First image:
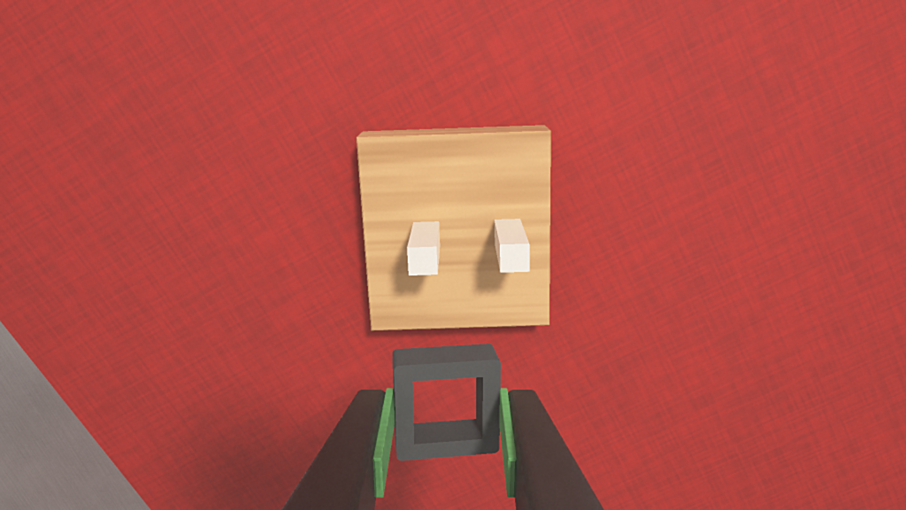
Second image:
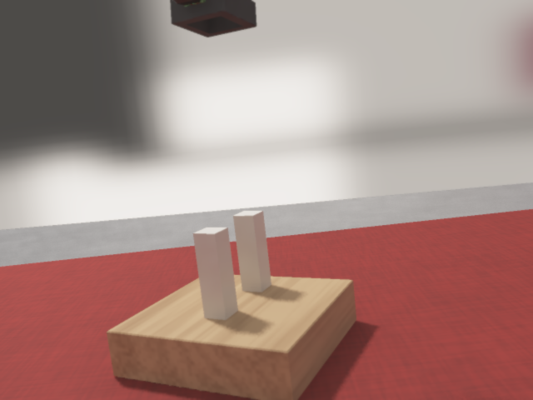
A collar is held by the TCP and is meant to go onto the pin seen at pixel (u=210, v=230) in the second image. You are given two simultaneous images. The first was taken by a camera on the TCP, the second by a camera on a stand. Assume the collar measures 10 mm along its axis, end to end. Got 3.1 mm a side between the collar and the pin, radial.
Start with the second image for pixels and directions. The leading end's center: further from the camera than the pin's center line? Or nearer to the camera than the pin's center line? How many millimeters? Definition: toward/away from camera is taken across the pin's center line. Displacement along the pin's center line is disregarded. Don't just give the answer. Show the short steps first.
The second image: leading end at [215, 25], pin at [210, 230]
The first image: leading end at [443, 391], pin at [422, 261]
Let g be the gap along the axis, d the offset away from the second image's camera, and s the offset to the right in the second image
s ≈ 12.4 mm
In the second image it looks 82.4 mm out along the axis: 0.98 g + 0.2 d - 0.01 s = 82.4
In the first image it looks 10.6 mm across the axis (right is positive): 0.73 d + 0.69 s = 10.6
Solving: g = 83.6 mm, d = 2.8 mm
Final answer: further, 2.8 mm

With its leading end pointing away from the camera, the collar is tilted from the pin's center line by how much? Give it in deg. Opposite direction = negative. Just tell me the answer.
-7

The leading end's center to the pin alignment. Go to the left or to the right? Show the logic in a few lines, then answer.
Leading end at [215, 25], pin at [210, 230]
Gap along the axis ≈ 83.6 mm
Pushed straight on, it lands at [239, 225]
Its miss has a component of 29.0 px to the right
Scale that way ≈ 2.34 px/mm
Offset = 29.0 / 2.34 = 12.4 mm
Final answer: left

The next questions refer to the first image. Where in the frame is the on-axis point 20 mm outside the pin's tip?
[419, 278]

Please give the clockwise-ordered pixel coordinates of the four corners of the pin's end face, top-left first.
[407, 247], [436, 246], [437, 274], [408, 275]

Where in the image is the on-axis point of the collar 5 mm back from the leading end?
[445, 401]

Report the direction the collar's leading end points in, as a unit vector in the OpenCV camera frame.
[-0.14, -0.28, 0.95]

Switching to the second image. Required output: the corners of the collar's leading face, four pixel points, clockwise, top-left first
[169, 24], [224, 10], [258, 26], [207, 38]

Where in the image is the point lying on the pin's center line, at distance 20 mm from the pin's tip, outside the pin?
[204, 184]

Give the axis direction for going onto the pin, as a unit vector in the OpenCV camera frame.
[0.11, 0.98, 0.16]

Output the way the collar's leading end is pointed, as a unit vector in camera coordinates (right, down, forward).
[0.05, 1.00, 0.03]

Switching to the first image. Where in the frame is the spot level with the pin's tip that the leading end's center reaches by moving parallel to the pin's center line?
[447, 283]

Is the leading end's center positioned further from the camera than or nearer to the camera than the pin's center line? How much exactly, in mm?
further, 7.7 mm

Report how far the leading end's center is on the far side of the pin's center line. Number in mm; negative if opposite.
7.7
